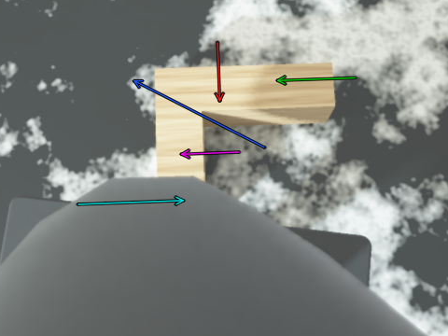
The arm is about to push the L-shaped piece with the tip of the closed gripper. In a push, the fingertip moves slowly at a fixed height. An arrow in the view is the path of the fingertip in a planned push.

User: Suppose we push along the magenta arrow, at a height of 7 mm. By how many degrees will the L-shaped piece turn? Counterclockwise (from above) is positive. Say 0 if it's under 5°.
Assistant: -12
